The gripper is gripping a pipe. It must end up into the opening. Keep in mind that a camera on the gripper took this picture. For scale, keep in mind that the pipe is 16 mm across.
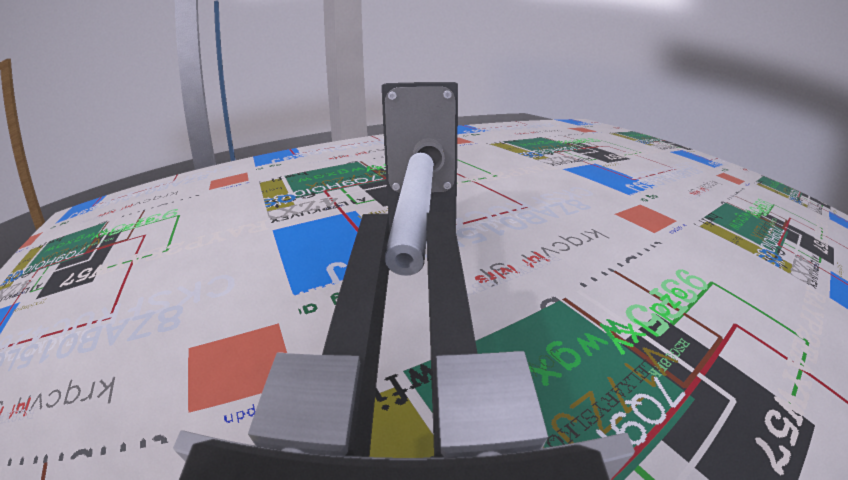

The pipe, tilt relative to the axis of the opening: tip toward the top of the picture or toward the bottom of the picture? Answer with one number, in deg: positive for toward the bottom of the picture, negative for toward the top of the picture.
-5.2
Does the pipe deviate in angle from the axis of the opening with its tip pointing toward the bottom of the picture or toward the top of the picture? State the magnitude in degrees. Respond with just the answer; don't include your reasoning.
up, 5.2°
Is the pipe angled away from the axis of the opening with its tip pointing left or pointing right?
right
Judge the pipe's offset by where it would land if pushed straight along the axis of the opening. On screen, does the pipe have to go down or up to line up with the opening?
Up
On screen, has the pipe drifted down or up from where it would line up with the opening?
Down
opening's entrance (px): (428, 158)
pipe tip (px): (420, 164)
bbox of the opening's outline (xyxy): [415, 145, 442, 171]
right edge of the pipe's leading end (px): (433, 164)
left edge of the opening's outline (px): (415, 158)
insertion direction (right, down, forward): [-0.01, -0.47, 0.88]
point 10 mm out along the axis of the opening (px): (429, 162)
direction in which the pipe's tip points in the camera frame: [0.06, -0.54, 0.84]
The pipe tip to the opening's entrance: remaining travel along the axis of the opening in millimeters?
Hard to tell from nearly end-on: about 4 to 29 mm. A look from the side would settle it.
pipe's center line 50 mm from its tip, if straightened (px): (421, 190)
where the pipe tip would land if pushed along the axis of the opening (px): (420, 161)
